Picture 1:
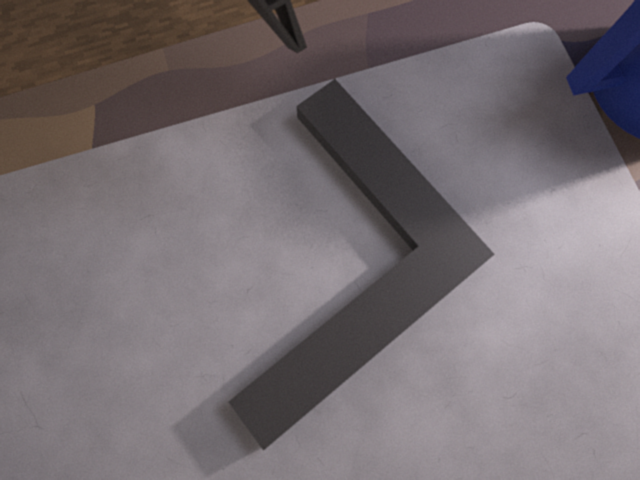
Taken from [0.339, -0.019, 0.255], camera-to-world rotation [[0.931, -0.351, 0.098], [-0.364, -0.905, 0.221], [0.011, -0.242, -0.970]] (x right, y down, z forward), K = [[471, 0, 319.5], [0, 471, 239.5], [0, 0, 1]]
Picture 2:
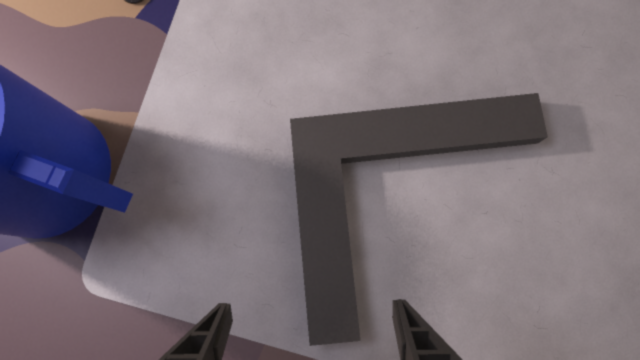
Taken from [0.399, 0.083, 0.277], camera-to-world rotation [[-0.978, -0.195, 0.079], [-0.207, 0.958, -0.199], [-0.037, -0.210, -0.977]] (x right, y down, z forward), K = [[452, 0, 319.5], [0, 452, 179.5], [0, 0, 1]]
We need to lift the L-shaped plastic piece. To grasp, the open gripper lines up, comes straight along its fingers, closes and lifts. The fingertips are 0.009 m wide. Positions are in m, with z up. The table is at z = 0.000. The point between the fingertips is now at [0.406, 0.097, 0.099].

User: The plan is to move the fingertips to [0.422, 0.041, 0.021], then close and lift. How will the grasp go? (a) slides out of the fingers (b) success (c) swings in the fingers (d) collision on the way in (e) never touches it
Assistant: e
